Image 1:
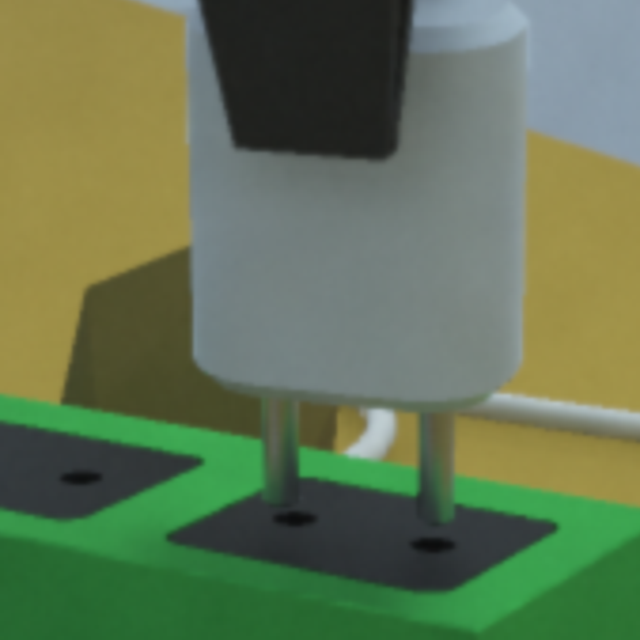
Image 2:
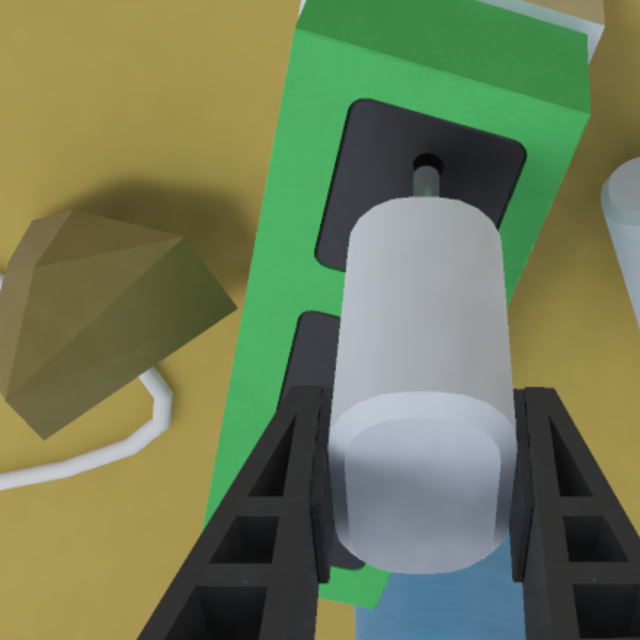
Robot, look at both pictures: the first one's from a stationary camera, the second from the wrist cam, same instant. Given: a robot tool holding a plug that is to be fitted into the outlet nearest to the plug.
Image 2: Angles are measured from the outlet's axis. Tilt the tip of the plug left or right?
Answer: Right
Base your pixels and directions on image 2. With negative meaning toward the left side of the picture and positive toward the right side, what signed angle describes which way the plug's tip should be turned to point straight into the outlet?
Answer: +5°
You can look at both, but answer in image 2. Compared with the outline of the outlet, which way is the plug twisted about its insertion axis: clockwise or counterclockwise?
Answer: It's twisted counterclockwise.
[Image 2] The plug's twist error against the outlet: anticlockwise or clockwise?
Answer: The twist error is anticlockwise.
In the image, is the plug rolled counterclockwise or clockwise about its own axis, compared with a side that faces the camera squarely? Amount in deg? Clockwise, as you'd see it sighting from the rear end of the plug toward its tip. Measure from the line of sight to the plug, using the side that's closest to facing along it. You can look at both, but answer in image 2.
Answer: 0°
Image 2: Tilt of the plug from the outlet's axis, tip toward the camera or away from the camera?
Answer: away
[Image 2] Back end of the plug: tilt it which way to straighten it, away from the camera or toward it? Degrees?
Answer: Away from the camera, 2°
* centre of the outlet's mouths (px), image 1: [363, 531]
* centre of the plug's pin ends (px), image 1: [358, 511]
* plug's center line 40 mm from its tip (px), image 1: [356, 185]
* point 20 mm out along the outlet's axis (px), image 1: [364, 369]
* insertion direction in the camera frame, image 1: [0.00, 0.95, 0.30]
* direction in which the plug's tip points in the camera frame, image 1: [0.02, 0.92, 0.38]
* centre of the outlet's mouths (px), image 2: [415, 207]
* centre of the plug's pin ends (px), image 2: [425, 219]
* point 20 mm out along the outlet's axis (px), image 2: [402, 281]
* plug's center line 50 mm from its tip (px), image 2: [423, 436]
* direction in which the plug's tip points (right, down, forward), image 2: [-0.04, -0.67, 0.74]
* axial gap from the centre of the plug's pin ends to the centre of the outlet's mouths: 3.3 mm
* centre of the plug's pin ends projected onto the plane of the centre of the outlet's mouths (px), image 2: [427, 208]
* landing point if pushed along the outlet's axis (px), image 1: [358, 537]
